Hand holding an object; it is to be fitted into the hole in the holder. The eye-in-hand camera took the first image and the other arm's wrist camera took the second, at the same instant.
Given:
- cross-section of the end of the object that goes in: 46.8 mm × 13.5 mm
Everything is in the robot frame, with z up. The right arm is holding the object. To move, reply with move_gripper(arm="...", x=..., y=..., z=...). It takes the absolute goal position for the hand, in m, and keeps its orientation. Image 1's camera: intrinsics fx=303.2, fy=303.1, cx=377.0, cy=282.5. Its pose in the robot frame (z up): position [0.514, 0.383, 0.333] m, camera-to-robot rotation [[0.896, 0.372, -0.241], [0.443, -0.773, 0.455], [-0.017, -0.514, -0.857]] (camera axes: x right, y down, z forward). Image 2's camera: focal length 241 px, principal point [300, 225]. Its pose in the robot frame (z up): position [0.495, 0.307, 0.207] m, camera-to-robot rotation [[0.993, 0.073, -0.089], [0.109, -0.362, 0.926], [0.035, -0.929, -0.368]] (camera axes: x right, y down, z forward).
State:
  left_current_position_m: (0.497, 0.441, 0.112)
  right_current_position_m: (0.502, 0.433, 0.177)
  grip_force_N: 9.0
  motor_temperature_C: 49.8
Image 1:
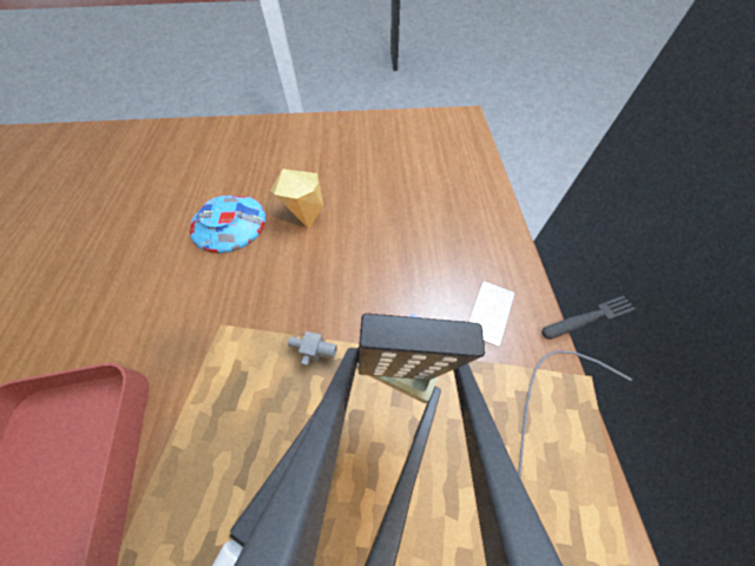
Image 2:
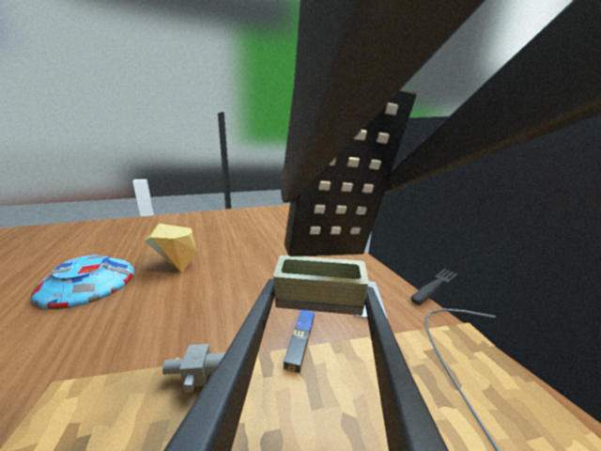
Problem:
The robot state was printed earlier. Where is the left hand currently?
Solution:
(0.497, 0.441, 0.112)
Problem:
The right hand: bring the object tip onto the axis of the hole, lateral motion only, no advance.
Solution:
move_gripper(arm="right", x=0.501, y=0.436, z=0.177)
